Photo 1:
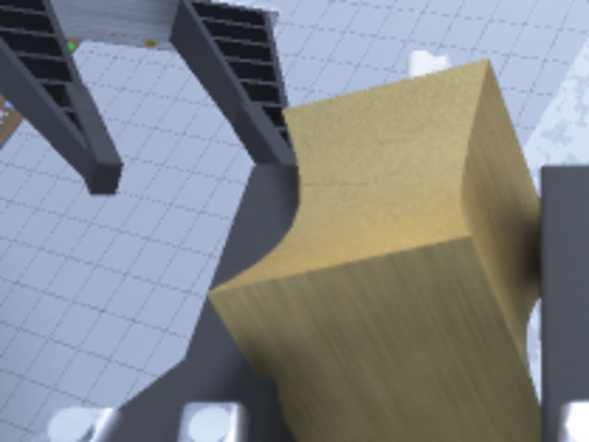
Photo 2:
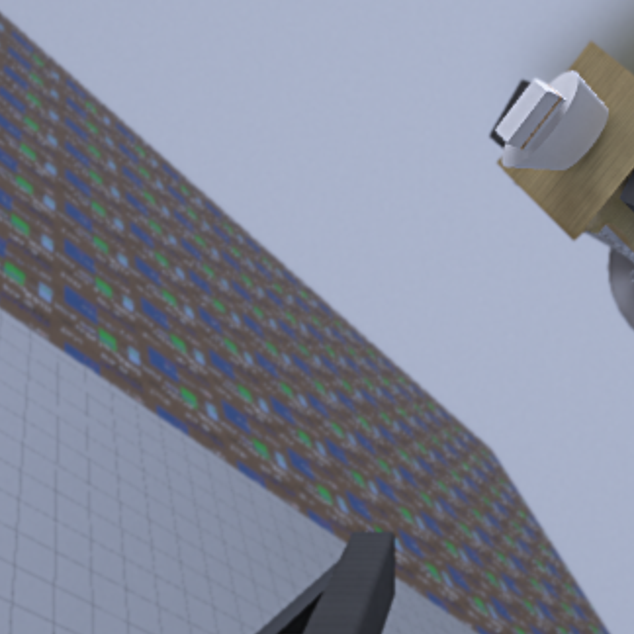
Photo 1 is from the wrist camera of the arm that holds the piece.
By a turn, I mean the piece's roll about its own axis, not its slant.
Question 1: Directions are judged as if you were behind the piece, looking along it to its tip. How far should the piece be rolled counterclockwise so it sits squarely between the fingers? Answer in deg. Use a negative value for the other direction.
-16

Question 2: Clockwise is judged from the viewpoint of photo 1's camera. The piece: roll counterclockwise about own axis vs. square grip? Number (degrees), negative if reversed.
16

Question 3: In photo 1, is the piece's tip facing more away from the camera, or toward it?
Away

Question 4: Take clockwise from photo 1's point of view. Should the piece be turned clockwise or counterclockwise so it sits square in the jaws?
Clockwise

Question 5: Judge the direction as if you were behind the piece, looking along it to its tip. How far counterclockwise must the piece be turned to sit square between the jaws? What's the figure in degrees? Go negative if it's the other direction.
-16
